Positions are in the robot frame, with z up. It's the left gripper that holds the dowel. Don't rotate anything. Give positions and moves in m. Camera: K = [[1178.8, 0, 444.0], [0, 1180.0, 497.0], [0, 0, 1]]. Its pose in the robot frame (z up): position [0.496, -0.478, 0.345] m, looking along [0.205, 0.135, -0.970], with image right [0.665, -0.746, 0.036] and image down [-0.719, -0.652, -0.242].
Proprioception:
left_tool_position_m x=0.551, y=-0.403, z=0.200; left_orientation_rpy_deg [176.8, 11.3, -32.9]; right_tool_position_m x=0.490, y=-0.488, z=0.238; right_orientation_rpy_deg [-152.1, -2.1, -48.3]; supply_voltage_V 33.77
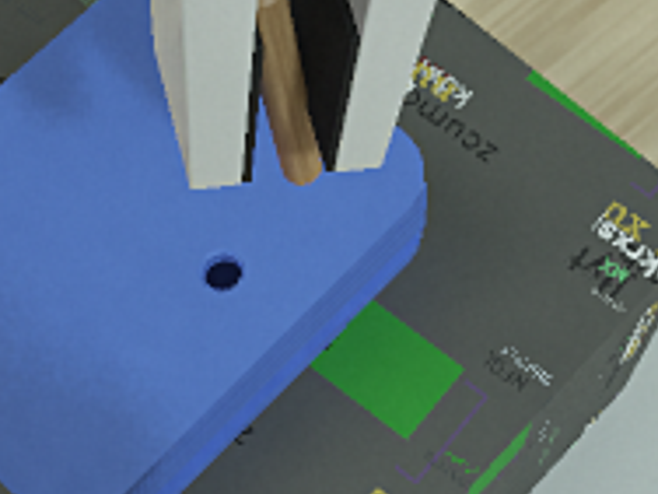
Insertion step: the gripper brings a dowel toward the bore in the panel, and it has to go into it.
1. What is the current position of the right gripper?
x=0.490, y=-0.488, z=0.238
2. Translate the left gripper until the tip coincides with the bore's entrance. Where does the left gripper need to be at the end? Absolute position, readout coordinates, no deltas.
x=0.537, y=-0.395, z=0.174
